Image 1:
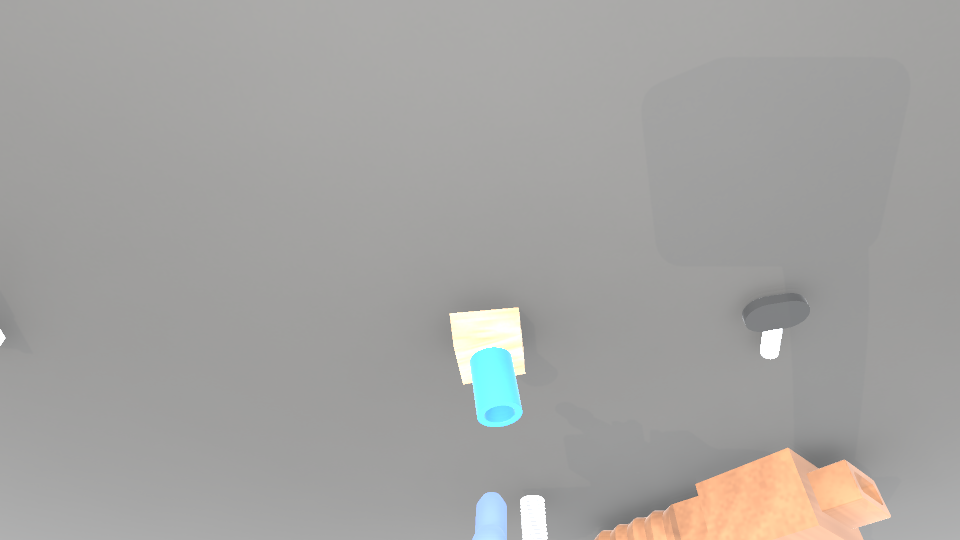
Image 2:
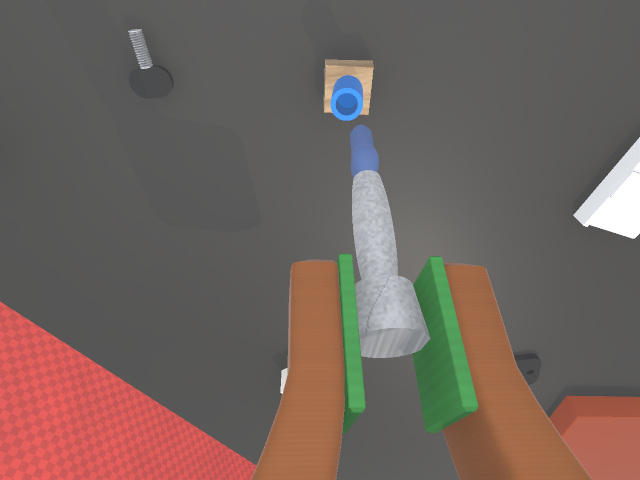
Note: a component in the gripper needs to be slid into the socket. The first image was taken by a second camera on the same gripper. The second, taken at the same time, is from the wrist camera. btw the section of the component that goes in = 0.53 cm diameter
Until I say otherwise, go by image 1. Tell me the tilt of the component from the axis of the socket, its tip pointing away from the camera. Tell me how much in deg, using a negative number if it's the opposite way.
+18
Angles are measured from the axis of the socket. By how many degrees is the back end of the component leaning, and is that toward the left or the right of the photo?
7°, toward the left.
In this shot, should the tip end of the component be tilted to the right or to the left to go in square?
It should be tilted to the left.
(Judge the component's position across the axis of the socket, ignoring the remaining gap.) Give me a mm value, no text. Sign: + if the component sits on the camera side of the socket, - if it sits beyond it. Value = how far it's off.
0.6
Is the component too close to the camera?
Yes.
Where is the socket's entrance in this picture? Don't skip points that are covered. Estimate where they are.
(499, 414)
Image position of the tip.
(491, 499)
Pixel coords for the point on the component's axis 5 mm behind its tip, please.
(491, 522)
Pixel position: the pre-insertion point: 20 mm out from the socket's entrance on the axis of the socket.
(516, 515)
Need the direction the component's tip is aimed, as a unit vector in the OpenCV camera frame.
[0.04, -0.46, 0.89]
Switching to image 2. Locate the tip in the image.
(360, 130)
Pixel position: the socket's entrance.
(346, 104)
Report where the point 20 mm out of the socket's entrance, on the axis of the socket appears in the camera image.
(344, 131)
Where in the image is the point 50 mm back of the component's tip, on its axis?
(386, 326)
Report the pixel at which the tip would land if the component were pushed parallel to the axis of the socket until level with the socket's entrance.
(360, 108)
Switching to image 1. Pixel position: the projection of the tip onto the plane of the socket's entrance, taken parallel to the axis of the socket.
(480, 416)
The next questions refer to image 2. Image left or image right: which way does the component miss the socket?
Image right
